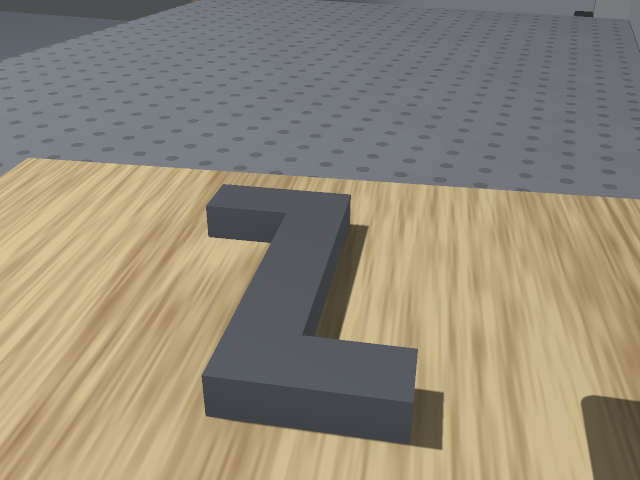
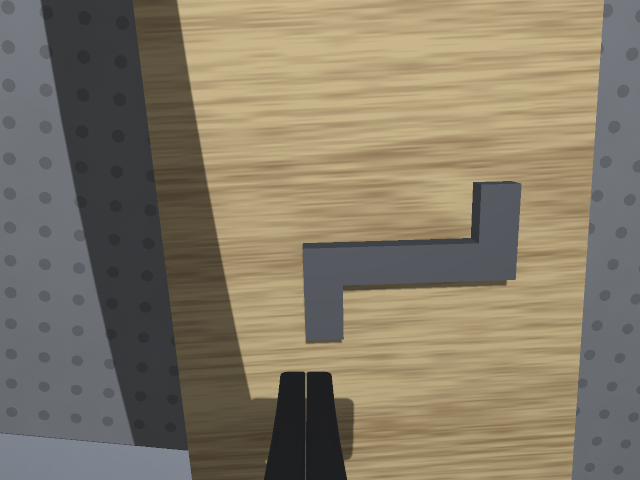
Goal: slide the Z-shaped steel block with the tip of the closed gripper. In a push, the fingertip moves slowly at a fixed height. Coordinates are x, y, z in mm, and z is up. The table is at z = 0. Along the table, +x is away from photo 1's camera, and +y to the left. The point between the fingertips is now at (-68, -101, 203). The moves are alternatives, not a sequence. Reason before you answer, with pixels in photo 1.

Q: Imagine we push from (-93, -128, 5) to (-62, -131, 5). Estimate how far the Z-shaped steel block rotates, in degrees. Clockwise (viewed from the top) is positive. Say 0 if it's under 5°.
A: Center of mass: (293, 282)
Path: (254, 453) to (271, 379)
The line of the push goes through the center of mass.
That leaves almost no lever to turn it.
Answer: 0

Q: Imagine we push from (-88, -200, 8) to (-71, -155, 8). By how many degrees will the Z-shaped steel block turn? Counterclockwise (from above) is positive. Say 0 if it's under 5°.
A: Center of mass: (293, 282)
Path: (514, 433) to (349, 390)
Looking along the push, its line passes 50 mm left of the center of mass.
Pushing on the left turns it clockwise.
Answer: -10
